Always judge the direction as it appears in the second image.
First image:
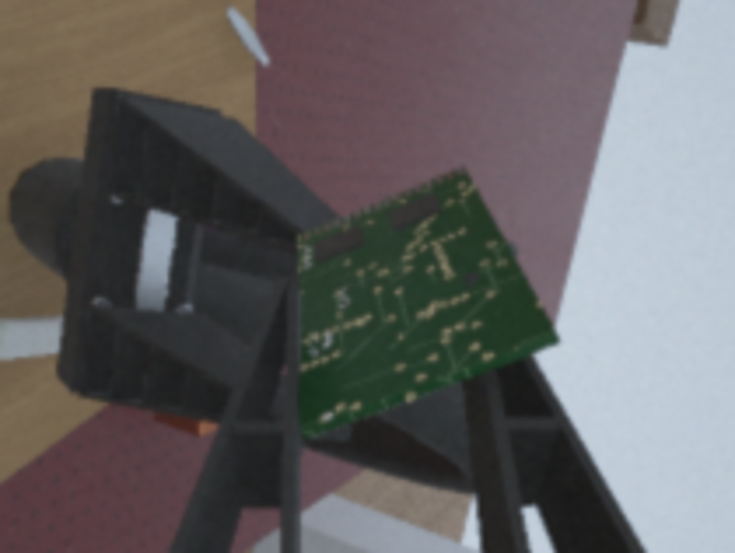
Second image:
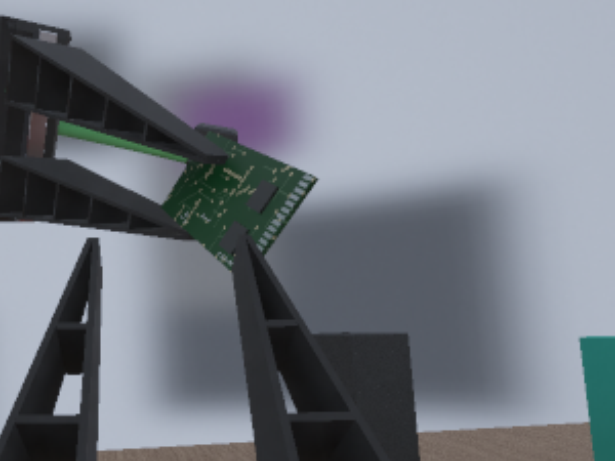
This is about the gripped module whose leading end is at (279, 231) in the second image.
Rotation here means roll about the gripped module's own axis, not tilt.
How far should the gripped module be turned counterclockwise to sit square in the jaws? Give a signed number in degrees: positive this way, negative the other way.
22
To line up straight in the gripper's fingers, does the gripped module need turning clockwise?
no
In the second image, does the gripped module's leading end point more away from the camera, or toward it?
toward
